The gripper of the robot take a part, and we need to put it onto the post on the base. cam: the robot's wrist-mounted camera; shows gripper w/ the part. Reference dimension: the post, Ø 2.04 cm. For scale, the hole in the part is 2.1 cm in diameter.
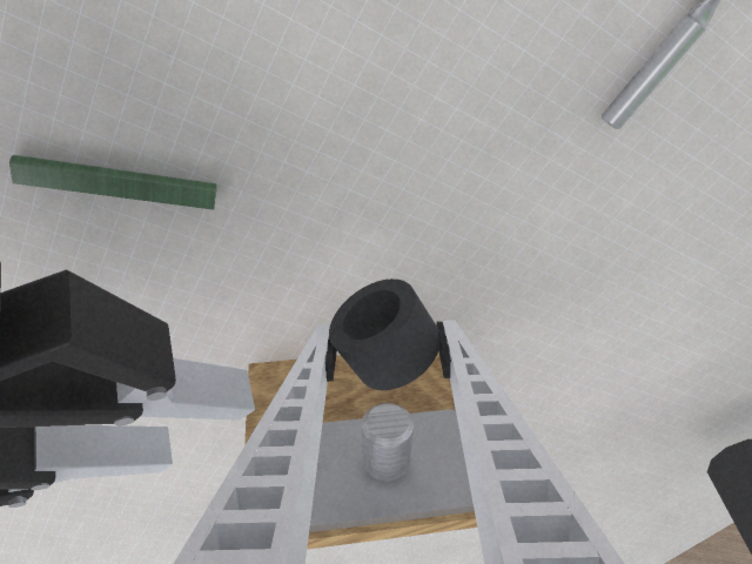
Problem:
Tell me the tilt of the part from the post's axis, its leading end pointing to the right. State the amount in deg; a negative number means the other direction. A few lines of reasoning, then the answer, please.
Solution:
Leading end at (398, 352)
10 mm back along its center line: (385, 333)
If it were straight, that would be at (399, 331)
The difference has a component of 14.6 px to the left
At about 3.04 px/mm, that's 14.6 / 3.04 = 4.8 mm
Its tail end leans asin(4.8 / 10) = 29° that way, so its leading end points to the right
Answer: 29

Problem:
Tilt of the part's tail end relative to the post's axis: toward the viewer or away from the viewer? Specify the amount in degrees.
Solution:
0°

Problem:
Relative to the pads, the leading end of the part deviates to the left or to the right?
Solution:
Right

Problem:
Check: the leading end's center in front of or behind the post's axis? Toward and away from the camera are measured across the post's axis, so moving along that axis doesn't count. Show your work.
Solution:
Leading end at (398, 352), post at (387, 421)
Gap along the axis ≈ 42.7 mm
Pushed straight on, it lands at (394, 427)
Its miss has a component of 5.7 px toward the viewer
Scale that way ≈ 2.15 px/mm
Offset = 5.7 / 2.15 = 2.7 mm
Answer: In front

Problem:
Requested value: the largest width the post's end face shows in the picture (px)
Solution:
42

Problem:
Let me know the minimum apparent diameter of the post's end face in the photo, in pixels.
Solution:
35

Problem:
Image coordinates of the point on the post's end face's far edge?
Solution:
(388, 404)

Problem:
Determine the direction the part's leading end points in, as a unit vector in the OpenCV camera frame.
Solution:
[0.47, 0.69, 0.55]

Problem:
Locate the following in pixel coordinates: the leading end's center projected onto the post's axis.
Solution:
(390, 346)
